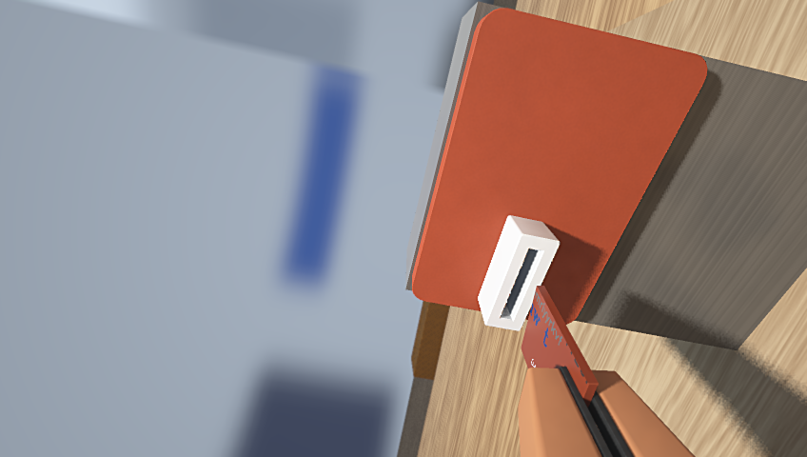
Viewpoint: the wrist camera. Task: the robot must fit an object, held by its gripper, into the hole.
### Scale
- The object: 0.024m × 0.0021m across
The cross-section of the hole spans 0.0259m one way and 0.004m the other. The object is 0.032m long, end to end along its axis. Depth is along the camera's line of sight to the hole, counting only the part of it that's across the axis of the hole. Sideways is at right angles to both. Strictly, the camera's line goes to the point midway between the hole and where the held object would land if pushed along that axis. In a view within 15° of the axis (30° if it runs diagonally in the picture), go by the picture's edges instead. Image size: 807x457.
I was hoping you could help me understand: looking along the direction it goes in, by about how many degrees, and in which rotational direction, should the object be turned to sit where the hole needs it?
10° clockwise

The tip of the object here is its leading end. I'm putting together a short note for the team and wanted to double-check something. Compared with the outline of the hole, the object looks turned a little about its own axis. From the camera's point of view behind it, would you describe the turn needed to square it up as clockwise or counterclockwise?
Clockwise

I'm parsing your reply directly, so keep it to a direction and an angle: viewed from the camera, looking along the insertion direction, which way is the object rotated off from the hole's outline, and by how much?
counterclockwise 10°

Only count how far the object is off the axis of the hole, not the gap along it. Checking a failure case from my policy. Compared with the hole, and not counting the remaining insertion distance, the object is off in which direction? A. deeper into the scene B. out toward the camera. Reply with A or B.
A

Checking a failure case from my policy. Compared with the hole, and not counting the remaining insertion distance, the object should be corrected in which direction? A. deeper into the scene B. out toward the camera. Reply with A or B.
B

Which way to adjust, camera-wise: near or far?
Near.
